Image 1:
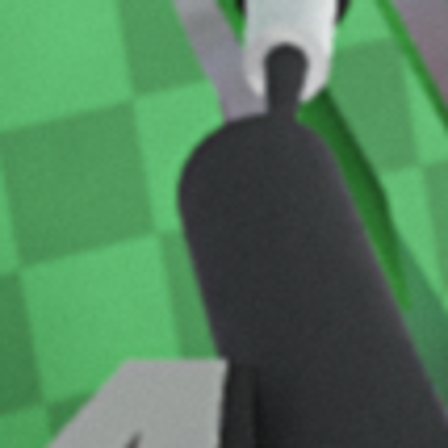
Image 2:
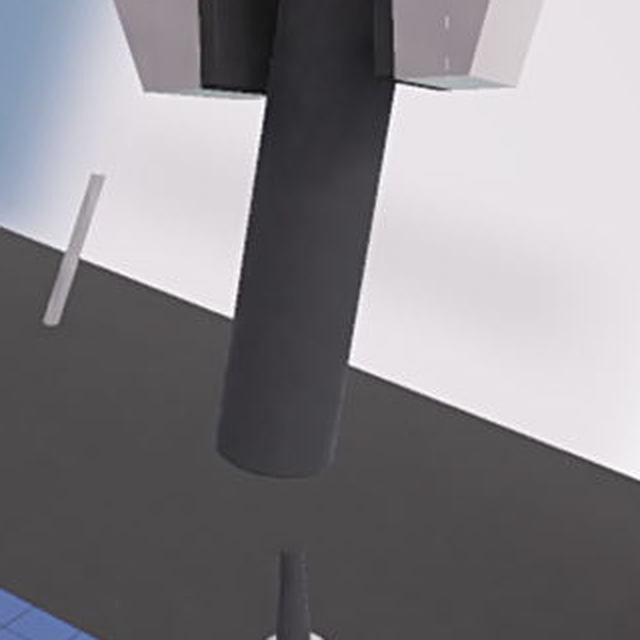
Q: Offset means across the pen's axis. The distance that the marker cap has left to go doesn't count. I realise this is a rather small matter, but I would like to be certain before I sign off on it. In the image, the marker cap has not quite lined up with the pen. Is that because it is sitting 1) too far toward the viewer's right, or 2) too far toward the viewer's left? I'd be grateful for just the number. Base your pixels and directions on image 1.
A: 2

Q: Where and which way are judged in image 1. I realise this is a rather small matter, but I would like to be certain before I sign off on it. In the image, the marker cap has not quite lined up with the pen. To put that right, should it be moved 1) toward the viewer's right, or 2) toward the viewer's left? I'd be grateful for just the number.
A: 1

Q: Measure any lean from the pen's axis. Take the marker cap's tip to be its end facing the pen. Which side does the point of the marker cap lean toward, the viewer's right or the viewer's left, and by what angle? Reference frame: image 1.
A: The viewer's left, 11°

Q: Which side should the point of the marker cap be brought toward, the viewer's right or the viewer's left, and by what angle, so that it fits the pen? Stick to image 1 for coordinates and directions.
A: The viewer's right, 11°

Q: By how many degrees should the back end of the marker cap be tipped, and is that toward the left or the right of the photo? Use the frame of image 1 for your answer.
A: 11°, toward the left.

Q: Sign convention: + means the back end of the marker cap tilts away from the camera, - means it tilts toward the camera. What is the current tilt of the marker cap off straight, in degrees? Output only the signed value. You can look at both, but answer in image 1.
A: -2

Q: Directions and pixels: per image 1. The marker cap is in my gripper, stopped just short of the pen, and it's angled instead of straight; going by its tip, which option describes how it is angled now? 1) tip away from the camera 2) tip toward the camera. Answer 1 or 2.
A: 1

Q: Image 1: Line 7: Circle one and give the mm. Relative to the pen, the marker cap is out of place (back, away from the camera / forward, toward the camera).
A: Back, away from the camera, 1 mm
